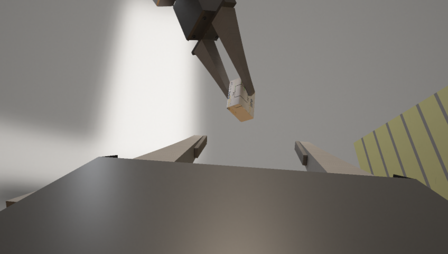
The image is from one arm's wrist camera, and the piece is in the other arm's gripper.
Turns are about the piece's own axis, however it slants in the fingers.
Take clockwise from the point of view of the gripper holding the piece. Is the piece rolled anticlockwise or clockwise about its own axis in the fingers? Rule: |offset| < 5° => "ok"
anticlockwise

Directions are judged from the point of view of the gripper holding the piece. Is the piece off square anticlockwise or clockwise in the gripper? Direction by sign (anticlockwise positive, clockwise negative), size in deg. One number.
27.1

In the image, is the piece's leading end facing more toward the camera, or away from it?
toward
